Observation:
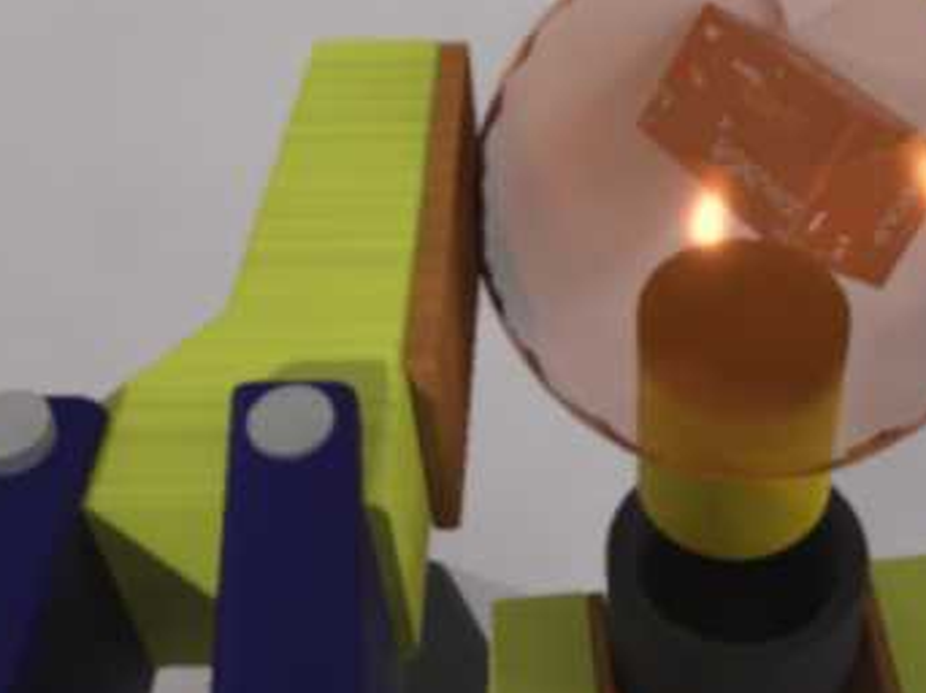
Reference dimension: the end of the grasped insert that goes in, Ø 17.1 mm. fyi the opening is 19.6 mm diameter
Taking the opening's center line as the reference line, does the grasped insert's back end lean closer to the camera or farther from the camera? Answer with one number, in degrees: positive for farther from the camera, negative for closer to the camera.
0

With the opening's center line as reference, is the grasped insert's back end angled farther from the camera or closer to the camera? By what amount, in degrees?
0 deg

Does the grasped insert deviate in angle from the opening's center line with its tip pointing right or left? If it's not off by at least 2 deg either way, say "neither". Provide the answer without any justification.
neither

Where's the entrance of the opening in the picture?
(737,549)

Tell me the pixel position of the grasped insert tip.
(732,482)

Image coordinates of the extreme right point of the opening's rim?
(842,557)

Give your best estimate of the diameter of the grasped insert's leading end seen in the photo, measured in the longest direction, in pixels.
182 px

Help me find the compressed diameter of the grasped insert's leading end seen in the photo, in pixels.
146 px

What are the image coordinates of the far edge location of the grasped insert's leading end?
(736,411)

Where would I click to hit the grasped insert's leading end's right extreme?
(823,489)

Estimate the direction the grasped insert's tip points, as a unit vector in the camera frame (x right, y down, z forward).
[-0.01, 0.74, 0.67]

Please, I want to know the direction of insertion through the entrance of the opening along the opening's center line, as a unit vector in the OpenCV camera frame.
[0.00, 0.74, 0.67]

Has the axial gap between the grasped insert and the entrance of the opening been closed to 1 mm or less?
No

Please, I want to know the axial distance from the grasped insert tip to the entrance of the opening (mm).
9.9 mm

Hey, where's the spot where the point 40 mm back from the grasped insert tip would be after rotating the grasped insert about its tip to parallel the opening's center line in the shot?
(752,139)

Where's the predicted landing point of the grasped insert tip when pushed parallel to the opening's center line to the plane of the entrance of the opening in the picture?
(728,547)

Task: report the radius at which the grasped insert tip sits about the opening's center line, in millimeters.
0.9 mm
